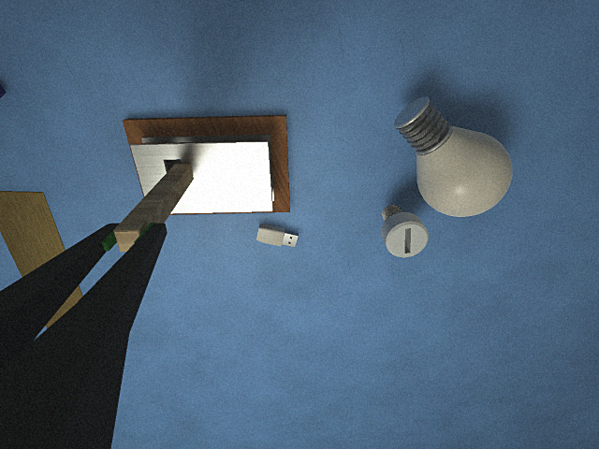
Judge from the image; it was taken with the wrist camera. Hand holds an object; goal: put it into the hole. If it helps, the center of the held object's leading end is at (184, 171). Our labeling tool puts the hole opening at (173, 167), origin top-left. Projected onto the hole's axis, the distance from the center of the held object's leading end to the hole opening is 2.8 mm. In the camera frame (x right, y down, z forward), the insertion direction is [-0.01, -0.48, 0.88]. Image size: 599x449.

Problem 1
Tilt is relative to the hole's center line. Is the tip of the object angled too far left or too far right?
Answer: Too far left

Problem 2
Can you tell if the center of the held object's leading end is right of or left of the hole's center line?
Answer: Right

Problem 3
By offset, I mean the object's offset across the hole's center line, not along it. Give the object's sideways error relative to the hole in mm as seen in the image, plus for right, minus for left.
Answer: +8 mm

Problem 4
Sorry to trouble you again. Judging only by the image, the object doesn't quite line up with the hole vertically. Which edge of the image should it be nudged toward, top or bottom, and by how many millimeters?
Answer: Top, 2 mm

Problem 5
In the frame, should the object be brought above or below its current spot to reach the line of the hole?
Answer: Above
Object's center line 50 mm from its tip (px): (160, 202)
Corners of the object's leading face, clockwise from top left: (175, 164), (190, 164), (193, 178), (178, 178)
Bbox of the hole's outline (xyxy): [163, 159, 183, 175]
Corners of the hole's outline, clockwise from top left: (163, 160), (180, 159), (183, 175), (167, 175)
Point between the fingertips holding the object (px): (139, 226)
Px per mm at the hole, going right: 1.5
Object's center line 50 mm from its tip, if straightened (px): (156, 203)
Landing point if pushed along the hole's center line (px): (185, 170)
